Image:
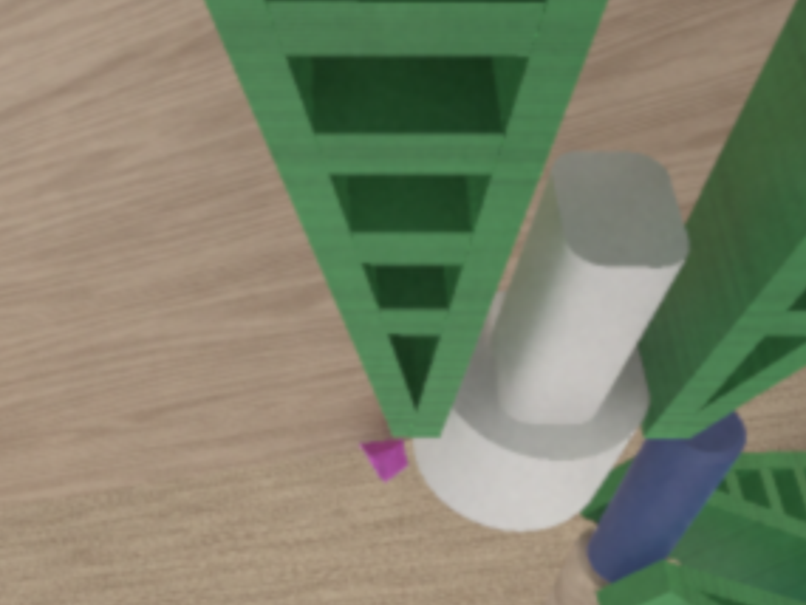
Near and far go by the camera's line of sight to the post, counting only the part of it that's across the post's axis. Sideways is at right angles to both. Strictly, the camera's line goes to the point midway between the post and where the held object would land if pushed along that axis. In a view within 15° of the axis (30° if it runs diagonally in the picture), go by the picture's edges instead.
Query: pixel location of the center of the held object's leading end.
(506, 449)
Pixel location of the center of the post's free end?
(705, 423)
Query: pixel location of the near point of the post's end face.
(694, 448)
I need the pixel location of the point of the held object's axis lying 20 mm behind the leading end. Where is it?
(563, 325)
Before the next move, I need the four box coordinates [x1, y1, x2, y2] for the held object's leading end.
[413, 373, 601, 531]
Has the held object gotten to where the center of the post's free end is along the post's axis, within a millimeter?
Yes
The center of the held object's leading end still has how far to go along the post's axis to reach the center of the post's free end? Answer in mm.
0.7 mm
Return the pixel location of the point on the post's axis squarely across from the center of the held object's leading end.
(707, 419)
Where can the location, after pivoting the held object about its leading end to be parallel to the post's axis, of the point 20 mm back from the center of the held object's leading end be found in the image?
(550, 320)
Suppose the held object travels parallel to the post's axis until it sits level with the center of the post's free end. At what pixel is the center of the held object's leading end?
(505, 452)
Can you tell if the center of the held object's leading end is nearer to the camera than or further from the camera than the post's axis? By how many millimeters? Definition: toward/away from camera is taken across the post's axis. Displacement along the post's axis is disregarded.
13.9 mm nearer
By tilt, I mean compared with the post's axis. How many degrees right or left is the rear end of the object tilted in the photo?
3.6° right.
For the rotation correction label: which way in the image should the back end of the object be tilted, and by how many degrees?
Left, 3.6°
